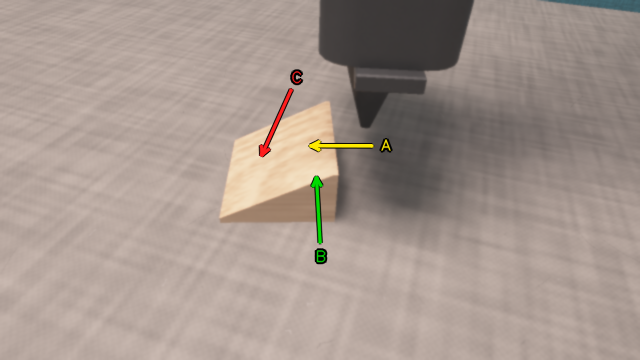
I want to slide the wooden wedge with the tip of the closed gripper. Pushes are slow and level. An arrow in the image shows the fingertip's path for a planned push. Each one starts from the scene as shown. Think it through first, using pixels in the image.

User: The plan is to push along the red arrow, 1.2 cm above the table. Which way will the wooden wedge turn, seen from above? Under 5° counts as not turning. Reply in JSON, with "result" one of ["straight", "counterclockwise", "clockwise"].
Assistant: Center of mass: (293, 164)
Path: (291, 89) to (261, 155)
Looking along the push, its line passes 1.6 cm right of the center of mass.
Pushing on the right turns it counterclockwise.
Answer: {"result": "counterclockwise"}

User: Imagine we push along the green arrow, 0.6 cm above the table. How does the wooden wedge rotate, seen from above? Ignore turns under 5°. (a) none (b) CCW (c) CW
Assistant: Center of mass: (293, 164)
Path: (320, 242) to (316, 177)
Looking along the push, its line passes 1.1 cm right of the center of mass.
Pushing on the right turns it counterclockwise.
Answer: b
